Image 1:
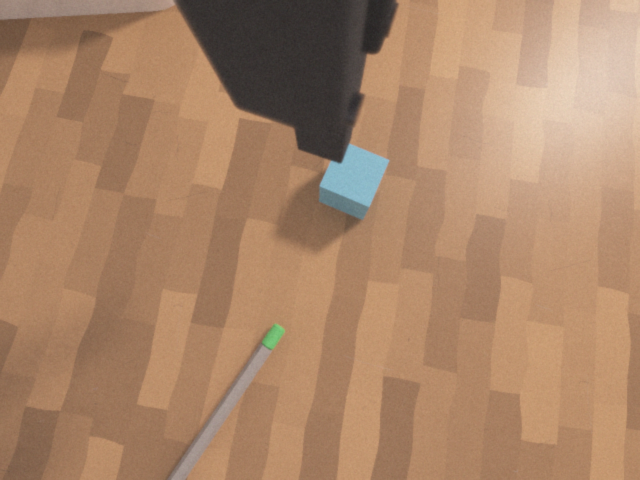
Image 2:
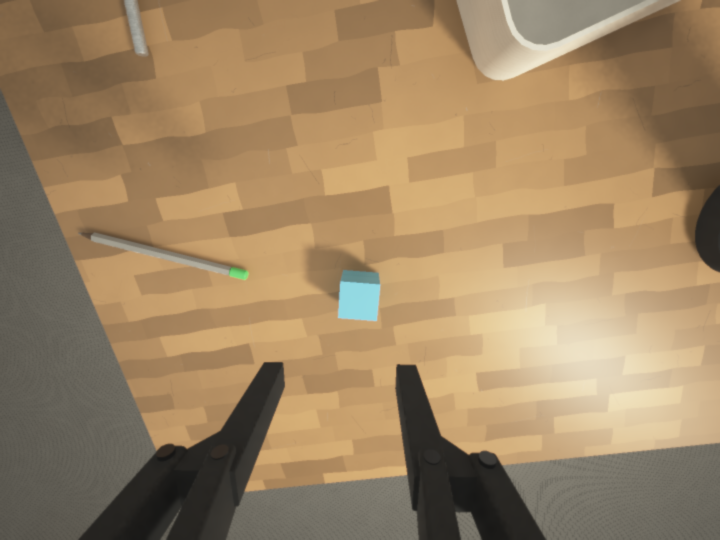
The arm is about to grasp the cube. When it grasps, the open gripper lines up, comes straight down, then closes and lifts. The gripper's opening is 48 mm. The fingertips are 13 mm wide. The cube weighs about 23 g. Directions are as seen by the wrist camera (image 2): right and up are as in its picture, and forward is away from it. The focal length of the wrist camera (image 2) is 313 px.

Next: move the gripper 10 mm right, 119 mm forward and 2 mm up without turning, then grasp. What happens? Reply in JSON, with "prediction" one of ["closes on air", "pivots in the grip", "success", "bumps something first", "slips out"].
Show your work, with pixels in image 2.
Open fingertips: (331, 323) and (390, 324)
Their height above the table: 15 mm
Way in: clear.
Between the pads: nothing. They close 4 mm to the side of it.
Answer: {"prediction": "closes on air"}
